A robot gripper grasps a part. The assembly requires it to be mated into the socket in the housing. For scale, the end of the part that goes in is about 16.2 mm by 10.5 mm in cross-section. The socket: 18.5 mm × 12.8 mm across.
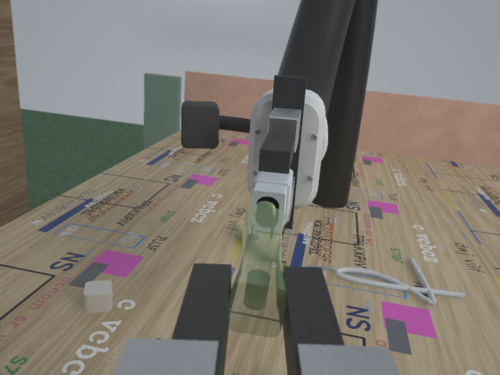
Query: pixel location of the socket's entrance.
[267, 212]
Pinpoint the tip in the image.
[264, 215]
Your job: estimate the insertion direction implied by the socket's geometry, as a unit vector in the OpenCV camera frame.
[0.16, -0.33, 0.93]
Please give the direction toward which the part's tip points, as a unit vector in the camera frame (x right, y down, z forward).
[0.06, -0.33, 0.94]
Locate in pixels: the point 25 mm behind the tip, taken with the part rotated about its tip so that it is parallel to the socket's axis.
[257, 236]
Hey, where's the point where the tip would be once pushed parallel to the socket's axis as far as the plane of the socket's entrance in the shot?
[267, 205]
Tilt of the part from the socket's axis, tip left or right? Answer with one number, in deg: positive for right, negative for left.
-5
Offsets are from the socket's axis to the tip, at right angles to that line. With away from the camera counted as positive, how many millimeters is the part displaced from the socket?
-4 mm
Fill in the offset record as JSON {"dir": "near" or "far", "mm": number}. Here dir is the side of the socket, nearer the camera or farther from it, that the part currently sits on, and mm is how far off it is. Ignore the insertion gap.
{"dir": "near", "mm": 4}
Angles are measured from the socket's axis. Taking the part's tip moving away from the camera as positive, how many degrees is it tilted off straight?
2°
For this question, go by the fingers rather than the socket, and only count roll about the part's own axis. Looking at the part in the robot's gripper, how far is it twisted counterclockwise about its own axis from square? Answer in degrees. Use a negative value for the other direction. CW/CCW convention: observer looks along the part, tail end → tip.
-7
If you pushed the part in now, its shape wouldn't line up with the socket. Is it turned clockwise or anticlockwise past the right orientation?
It's turned clockwise past it.
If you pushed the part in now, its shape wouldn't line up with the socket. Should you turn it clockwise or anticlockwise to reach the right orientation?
Turn it anticlockwise.
